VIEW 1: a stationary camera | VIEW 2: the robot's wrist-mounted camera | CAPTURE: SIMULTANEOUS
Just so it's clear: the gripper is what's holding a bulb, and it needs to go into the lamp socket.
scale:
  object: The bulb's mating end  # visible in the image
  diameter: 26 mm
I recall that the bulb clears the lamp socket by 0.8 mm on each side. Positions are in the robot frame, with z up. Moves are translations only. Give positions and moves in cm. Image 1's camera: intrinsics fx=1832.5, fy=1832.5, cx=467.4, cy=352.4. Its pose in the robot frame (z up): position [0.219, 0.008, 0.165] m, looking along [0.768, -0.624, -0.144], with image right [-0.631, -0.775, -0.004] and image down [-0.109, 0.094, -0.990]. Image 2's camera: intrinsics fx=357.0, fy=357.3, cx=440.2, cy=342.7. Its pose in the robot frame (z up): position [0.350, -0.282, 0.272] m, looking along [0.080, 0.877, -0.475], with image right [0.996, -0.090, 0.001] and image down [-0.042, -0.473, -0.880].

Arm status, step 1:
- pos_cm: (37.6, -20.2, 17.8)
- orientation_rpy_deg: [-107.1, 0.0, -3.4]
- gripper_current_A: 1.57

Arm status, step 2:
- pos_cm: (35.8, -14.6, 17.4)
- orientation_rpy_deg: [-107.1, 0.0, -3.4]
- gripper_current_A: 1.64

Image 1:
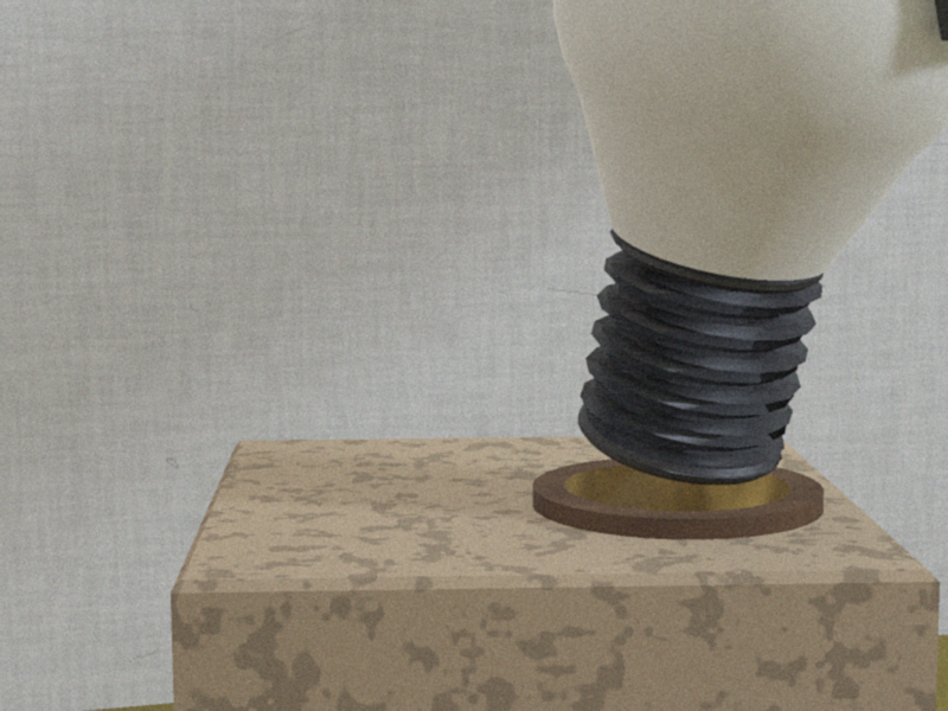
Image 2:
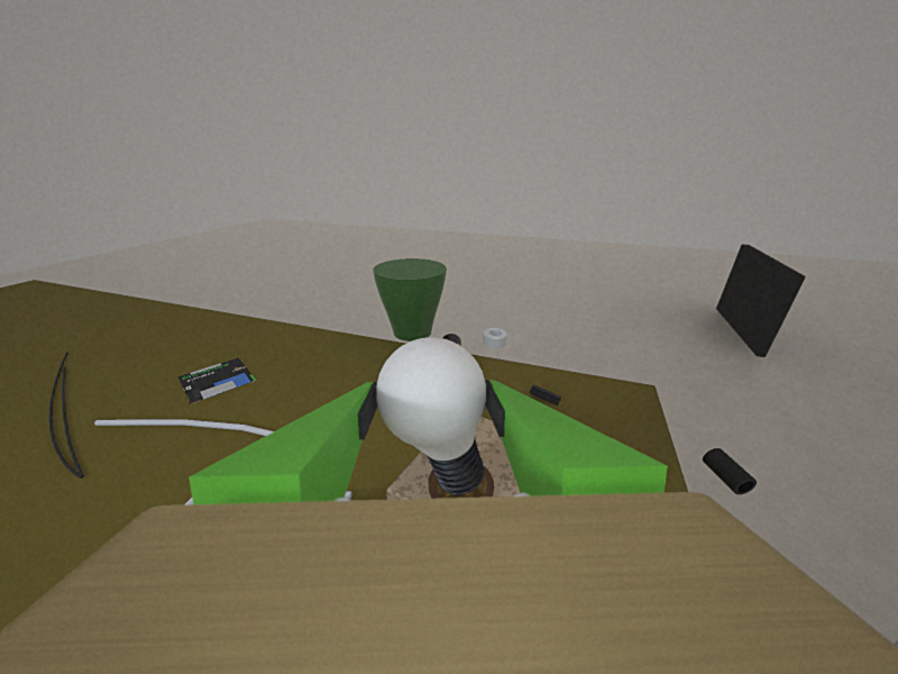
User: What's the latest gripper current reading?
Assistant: 1.64 A
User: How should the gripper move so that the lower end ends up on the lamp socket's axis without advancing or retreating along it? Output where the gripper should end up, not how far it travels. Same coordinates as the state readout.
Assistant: (35.8, -14.6, 17.4)
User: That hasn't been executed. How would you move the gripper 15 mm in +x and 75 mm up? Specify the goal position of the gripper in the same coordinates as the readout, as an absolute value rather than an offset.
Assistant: (37.3, -14.6, 24.9)
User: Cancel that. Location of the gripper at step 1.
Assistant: (37.6, -20.2, 17.8)
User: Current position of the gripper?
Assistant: (35.8, -14.6, 17.4)
